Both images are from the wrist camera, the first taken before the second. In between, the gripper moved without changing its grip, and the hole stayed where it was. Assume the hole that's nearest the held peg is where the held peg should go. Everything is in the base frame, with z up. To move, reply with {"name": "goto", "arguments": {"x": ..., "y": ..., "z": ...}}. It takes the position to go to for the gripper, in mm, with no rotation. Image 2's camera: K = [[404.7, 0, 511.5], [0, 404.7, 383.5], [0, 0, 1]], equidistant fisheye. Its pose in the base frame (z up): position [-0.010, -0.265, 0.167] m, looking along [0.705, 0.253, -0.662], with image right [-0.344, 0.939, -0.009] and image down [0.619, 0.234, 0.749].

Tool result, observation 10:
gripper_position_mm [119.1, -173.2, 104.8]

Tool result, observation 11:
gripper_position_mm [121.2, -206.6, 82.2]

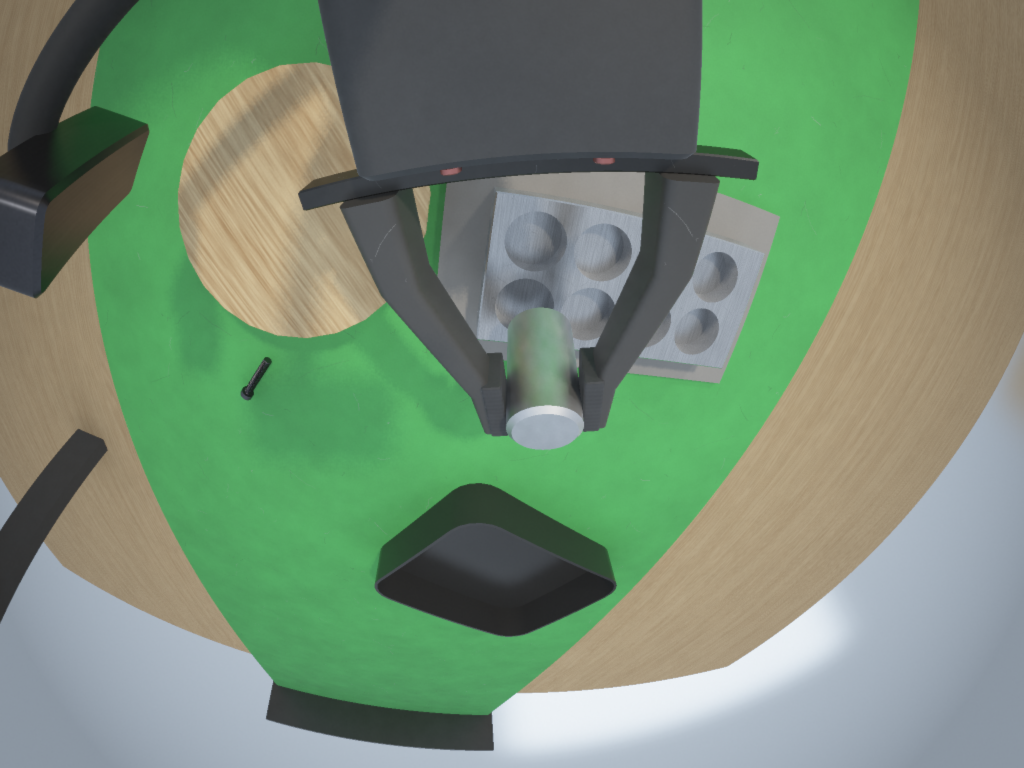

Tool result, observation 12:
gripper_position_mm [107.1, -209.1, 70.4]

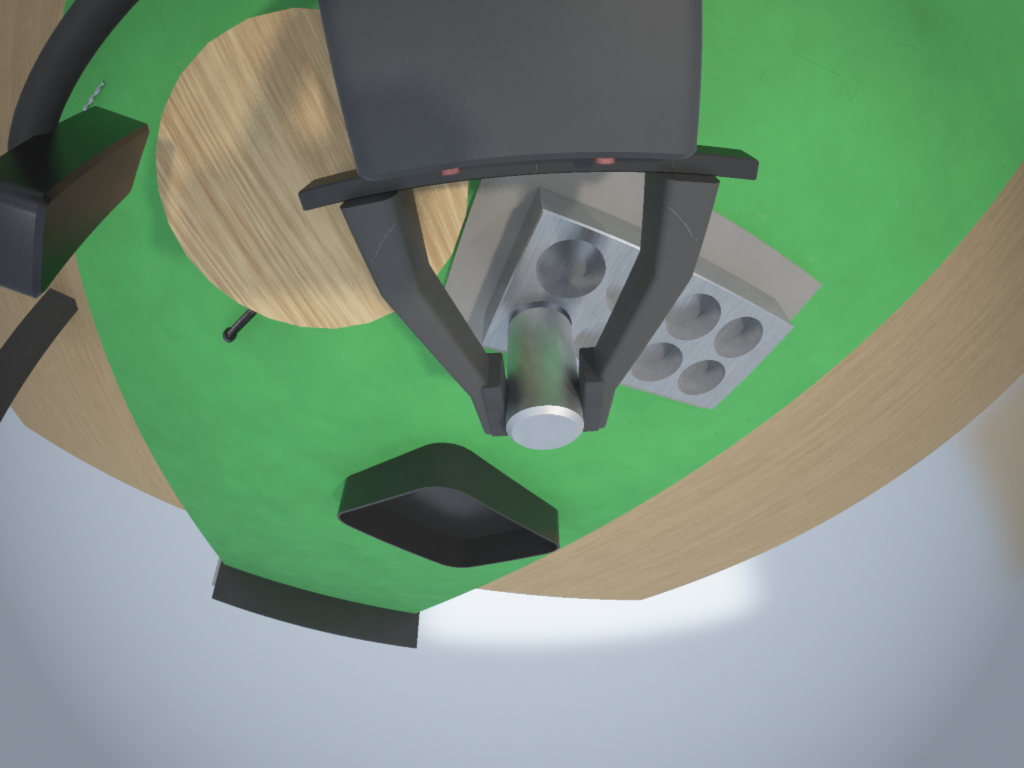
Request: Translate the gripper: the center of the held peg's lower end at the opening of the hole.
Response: {"name": "goto", "arguments": {"x": 107.8, "y": -208.3, "z": 67.6}}

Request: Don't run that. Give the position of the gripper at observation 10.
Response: [119.1, -173.2, 104.8]
